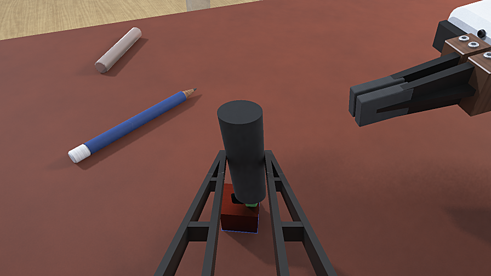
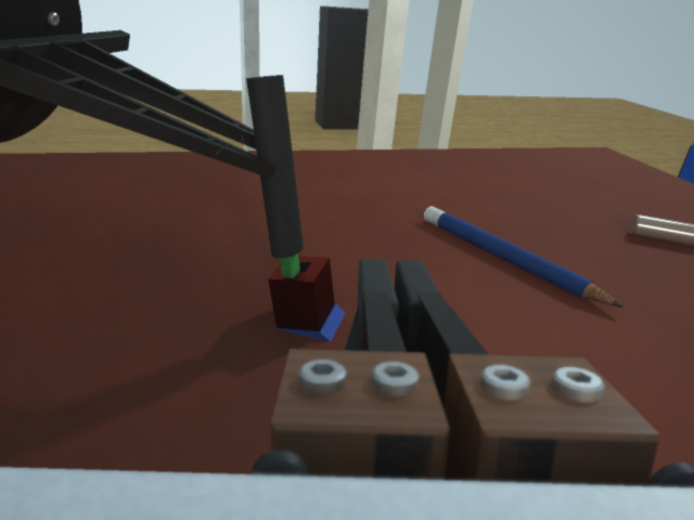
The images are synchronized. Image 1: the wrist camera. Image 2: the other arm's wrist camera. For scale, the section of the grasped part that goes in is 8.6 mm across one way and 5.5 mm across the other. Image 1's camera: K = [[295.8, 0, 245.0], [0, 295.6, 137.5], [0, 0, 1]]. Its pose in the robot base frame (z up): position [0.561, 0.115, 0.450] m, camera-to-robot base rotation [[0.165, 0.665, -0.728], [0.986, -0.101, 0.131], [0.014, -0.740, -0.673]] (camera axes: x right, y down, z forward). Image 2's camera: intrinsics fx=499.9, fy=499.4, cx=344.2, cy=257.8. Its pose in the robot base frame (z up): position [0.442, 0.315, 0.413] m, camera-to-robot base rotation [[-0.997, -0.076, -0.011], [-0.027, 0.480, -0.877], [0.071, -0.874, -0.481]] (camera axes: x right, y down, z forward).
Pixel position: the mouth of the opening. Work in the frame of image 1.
(238, 198)
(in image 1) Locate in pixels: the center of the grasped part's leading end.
(251, 202)
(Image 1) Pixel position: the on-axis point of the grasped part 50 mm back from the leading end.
(245, 153)
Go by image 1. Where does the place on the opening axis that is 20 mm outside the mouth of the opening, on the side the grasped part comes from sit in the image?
(237, 181)
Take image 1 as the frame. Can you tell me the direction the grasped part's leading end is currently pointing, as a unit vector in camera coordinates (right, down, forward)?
[0.07, 0.61, 0.79]
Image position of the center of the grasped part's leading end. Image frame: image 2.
(290, 274)
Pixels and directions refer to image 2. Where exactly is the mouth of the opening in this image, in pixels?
(301, 266)
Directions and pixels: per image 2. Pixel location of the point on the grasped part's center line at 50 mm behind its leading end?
(275, 153)
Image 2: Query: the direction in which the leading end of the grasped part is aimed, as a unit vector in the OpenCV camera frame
[0.08, 0.92, 0.37]
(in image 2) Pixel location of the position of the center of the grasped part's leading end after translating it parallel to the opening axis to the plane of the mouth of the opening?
(290, 274)
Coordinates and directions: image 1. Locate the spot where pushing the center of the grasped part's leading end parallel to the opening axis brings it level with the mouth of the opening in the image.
(251, 202)
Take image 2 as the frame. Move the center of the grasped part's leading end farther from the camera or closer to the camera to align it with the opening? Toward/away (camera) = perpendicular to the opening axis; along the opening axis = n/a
Farther
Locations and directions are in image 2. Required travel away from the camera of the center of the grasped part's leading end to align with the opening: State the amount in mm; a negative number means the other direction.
6.2
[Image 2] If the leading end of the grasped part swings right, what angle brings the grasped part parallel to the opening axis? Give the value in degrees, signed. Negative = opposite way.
1
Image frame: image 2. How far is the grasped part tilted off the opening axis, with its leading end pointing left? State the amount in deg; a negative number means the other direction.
1
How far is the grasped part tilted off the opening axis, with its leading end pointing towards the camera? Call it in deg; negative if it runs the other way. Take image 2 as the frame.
4
